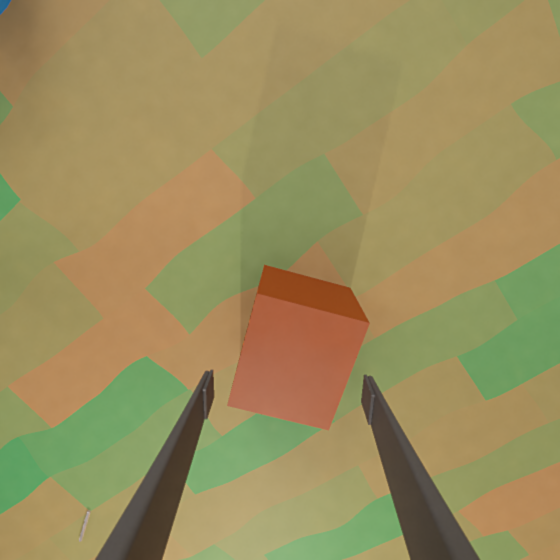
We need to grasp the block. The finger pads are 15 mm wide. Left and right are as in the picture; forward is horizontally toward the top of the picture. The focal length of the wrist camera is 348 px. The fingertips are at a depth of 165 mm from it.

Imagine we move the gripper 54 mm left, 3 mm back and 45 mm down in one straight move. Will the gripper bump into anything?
Yes.

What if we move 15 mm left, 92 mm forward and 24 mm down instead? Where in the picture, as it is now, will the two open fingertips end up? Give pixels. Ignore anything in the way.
(180, 179) and (332, 183)
